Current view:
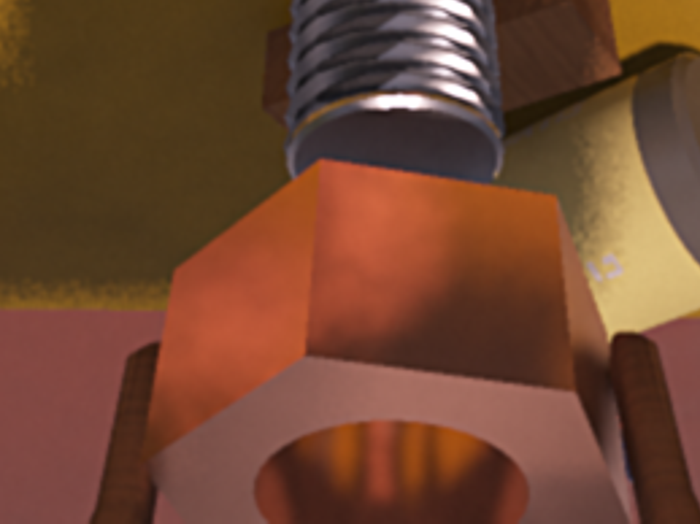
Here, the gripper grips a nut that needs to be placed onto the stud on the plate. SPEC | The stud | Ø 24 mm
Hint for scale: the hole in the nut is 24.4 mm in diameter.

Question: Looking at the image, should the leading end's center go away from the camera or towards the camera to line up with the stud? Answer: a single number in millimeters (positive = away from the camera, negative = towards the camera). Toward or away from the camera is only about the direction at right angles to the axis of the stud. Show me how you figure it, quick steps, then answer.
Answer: Leading end at (395, 299), stud at (395, 165)
Gap along the axis ≈ 13.8 mm
Pushed straight on, it lands at (393, 179)
Its miss has a component of 14.8 px away from the camera
Scale that way ≈ 5.1 px/mm
Offset = 14.8 / 5.1 = 2.9 mm
Final answer: -2.9
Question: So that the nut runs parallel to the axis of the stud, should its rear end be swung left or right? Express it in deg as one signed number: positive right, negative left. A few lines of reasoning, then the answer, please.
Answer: Leading end at (395, 299)
20 mm back along its center line: (391, 492)
If it were straight, that would be at (399, 506)
The difference has a component of 7.6 px left
At about 11.22 px/mm, that's 7.6 / 11.22 = 0.7 mm
Its rear end leans asin(0.7 / 20) = 2° that way, so its leading end points right
Final answer: 2
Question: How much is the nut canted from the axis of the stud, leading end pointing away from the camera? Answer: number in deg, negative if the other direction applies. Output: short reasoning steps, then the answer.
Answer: If it were straight, the nut would be seen about 63° from end-on
It's seen about 54° from end-on
Its rear end leans 63 - 54 = 9° towards the camera, so its leading end points away from the camera
Final answer: 9
